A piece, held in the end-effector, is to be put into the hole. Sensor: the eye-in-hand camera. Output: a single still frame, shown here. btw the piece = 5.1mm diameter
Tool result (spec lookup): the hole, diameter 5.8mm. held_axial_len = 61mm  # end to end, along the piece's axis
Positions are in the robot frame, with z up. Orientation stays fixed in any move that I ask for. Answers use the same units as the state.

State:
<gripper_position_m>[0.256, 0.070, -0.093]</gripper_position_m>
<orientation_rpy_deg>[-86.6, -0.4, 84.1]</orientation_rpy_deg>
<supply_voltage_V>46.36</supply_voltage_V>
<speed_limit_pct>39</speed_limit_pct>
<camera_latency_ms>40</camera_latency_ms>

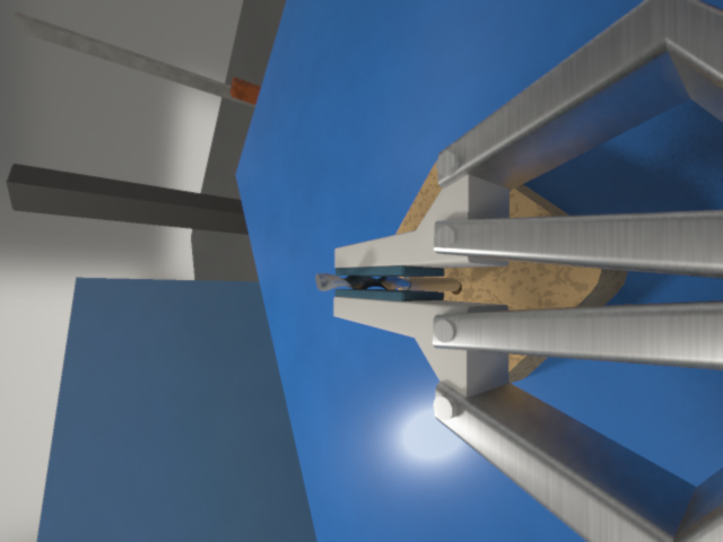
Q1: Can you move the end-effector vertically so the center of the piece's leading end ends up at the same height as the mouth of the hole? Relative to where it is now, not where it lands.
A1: [0.000, 0.000, -0.005]

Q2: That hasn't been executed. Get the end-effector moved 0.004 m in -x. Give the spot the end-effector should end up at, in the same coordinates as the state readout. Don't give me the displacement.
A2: [0.252, 0.070, -0.093]
